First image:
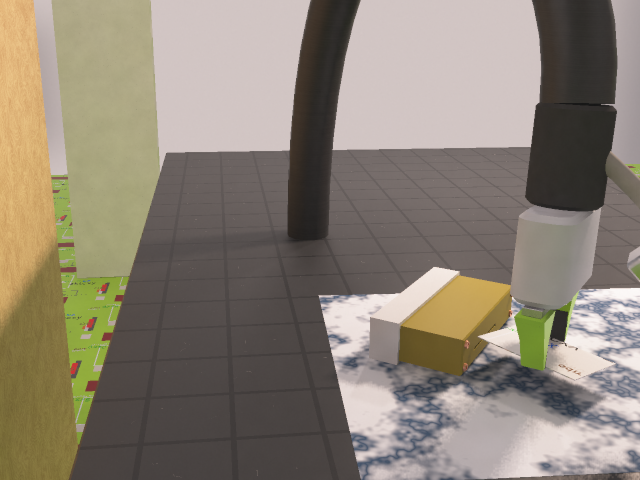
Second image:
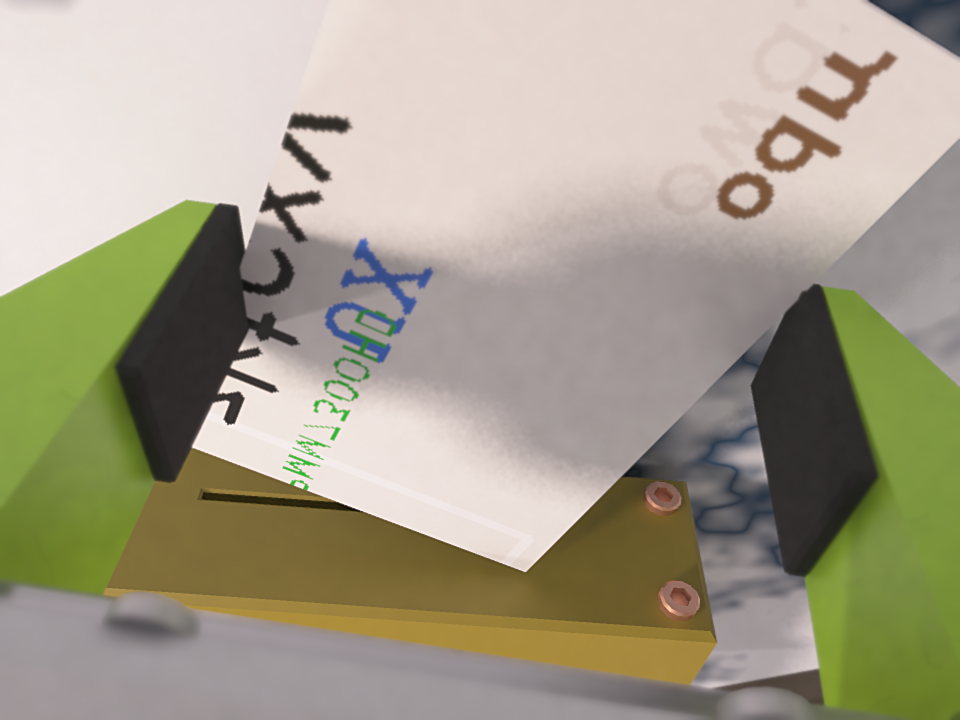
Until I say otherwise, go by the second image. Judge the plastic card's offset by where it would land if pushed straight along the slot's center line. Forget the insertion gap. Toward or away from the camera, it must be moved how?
Away from the camera
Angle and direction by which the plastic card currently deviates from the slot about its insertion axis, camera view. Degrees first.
5° clockwise
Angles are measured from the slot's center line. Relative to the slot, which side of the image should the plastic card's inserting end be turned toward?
Right
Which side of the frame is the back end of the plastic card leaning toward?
Right
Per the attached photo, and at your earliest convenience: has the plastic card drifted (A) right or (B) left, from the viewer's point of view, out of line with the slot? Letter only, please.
B
